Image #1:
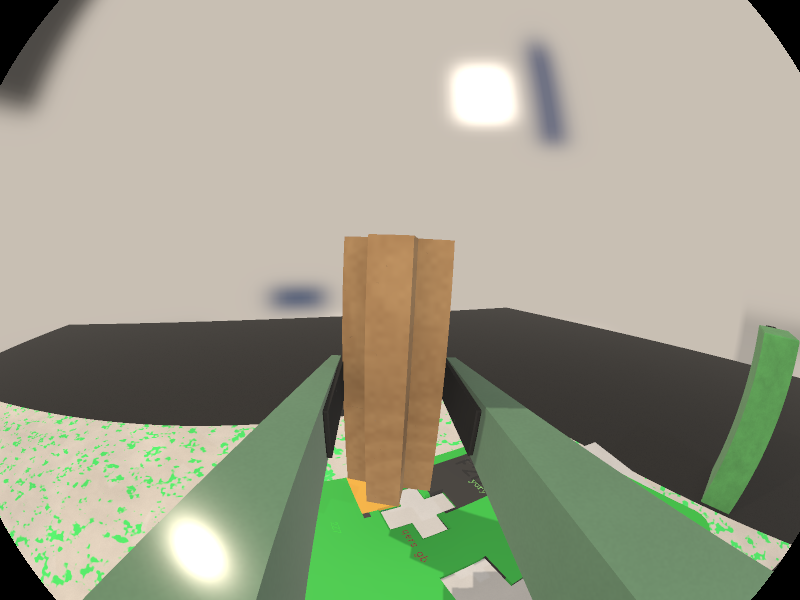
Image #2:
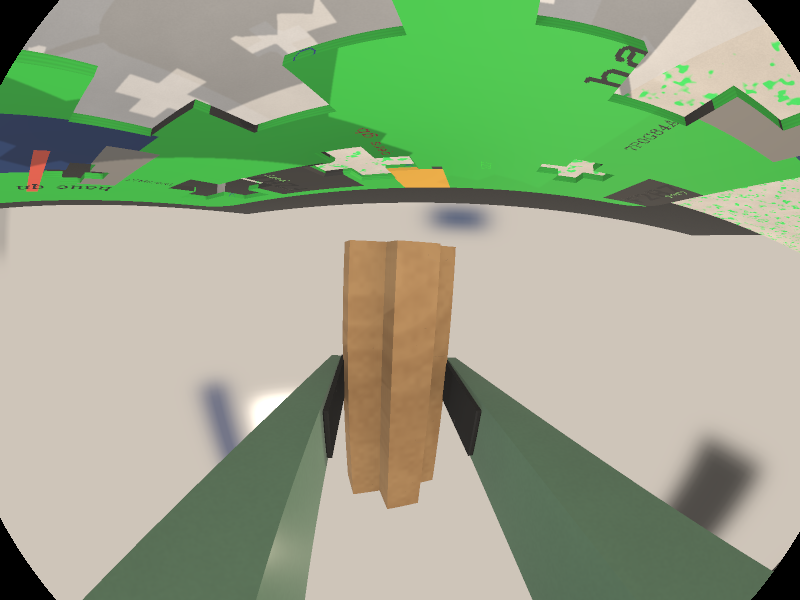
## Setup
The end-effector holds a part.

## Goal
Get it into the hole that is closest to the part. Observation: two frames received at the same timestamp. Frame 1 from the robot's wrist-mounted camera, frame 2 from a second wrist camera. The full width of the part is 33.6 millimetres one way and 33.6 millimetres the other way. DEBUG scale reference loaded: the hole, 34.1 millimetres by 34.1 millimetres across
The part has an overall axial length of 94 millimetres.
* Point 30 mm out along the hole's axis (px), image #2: [357, 256]
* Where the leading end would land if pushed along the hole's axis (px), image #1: [390, 512]
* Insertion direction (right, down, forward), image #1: [-0.02, 0.99, 0.13]
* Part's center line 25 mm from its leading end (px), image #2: [396, 320]
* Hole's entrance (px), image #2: [361, 166]
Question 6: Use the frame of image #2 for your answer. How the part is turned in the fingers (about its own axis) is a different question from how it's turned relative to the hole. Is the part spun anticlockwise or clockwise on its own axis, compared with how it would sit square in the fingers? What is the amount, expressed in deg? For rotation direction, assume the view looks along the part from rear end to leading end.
13.7 degrees clockwise
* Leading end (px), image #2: [399, 243]
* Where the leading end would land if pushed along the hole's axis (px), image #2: [402, 166]
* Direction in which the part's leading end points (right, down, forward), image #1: [-0.05, 0.99, 0.15]
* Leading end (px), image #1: [390, 475]
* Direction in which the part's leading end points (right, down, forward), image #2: [0.05, -0.99, -0.15]
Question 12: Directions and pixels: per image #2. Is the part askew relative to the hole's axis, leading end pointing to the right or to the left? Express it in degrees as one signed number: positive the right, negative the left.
+1.3
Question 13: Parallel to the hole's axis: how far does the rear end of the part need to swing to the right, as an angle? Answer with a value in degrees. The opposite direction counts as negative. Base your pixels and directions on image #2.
+1.3
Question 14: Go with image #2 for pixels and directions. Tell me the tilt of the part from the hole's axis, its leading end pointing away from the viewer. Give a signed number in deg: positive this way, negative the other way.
+1.5
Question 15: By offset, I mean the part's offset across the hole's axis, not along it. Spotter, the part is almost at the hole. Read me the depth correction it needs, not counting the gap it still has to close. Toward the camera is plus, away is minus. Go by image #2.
-1.9 mm
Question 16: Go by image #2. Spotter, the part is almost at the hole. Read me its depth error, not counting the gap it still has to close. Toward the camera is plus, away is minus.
+1.9 mm
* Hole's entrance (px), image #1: [418, 508]
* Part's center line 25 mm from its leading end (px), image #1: [392, 429]
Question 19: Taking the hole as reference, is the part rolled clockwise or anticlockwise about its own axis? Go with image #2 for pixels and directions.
Clockwise
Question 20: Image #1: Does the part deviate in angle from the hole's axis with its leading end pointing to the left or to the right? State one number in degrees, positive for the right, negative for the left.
-1.4
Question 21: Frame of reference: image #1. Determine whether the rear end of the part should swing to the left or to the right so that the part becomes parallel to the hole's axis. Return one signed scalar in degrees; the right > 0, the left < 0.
-1.4
